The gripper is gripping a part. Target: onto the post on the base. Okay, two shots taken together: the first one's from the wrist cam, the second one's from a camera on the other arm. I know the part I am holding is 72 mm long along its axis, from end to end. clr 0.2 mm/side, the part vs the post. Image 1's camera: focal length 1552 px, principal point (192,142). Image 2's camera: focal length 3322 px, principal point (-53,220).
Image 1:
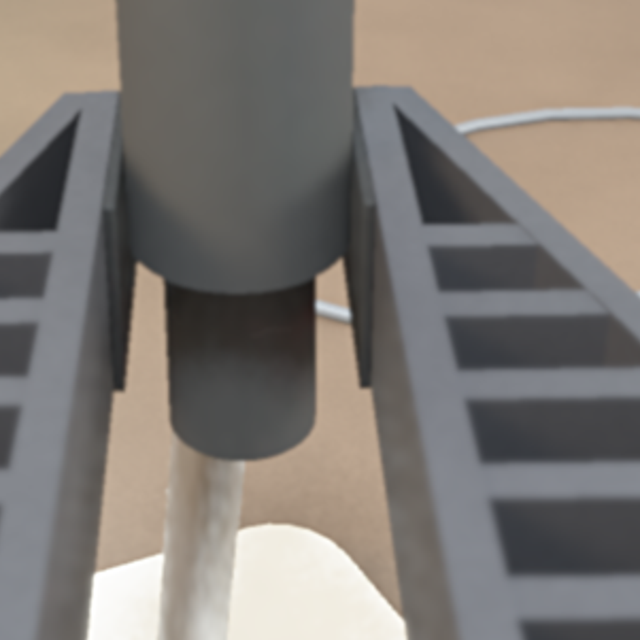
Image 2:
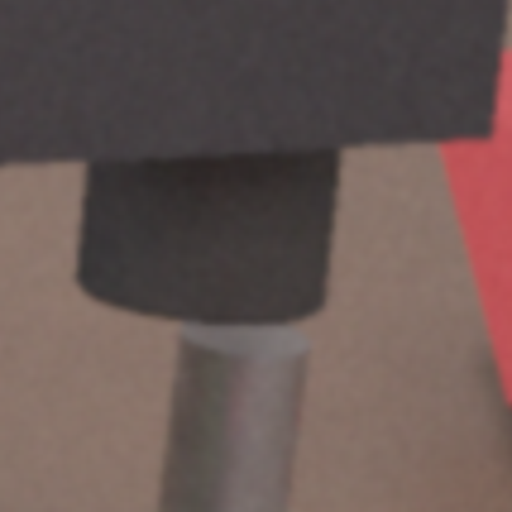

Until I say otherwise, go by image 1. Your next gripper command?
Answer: Tilt the part's back end 5° to the right, pivoting on its lower end. Shift the part 3 mm to the left and 3 mm away from the viewer. Then slide it straight on.
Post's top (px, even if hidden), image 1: (211,417)
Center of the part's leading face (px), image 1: (242,418)
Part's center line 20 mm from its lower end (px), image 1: (238,192)
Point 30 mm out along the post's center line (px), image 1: (240,80)
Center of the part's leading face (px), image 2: (199,297)
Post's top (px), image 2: (245,335)
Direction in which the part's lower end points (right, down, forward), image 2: [-0.08, 0.98, 0.20]
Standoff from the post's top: 3 mm
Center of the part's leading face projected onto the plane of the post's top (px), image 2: (192,351)
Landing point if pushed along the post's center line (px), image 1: (239,445)
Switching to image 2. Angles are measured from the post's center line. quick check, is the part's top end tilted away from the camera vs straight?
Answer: yes
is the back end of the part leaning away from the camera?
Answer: yes
